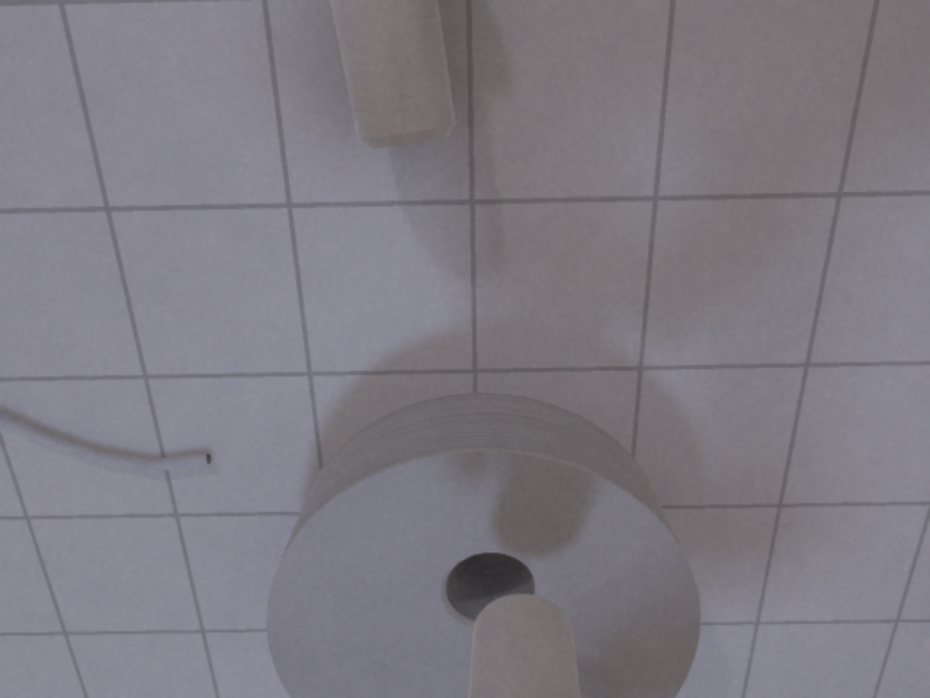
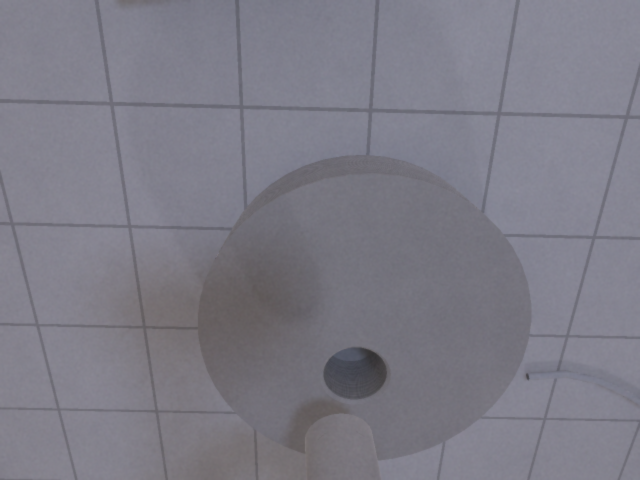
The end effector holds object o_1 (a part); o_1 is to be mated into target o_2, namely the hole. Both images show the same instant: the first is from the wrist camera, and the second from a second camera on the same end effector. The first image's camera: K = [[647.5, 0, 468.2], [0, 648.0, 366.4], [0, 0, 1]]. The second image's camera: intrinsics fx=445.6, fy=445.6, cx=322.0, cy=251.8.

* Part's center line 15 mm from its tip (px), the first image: [523, 689]
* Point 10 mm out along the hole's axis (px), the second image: [357, 398]
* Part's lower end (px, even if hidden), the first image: [522, 627]

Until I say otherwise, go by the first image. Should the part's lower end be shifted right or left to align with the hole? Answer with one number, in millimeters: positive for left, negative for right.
6.1

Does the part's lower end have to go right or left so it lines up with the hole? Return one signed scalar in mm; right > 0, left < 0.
-6.1

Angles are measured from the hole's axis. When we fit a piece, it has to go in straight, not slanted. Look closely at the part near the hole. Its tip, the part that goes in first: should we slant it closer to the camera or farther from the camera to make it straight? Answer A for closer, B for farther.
A

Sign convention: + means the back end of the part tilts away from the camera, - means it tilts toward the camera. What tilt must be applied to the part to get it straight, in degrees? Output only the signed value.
+3

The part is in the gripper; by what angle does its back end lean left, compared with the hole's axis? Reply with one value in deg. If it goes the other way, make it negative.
4

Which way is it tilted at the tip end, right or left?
right
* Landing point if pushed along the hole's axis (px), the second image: [336, 392]
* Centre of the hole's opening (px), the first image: [490, 592]
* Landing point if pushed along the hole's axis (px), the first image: [516, 567]
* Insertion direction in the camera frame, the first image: [0.00, -0.38, 0.93]
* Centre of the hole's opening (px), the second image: [355, 376]
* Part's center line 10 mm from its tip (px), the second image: [341, 463]
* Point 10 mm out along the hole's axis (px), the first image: [492, 626]
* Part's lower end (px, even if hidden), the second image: [338, 433]

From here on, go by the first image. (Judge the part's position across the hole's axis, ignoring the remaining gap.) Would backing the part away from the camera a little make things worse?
No

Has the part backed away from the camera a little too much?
No

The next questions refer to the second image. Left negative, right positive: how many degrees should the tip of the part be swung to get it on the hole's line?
3°

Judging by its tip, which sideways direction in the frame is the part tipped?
Left
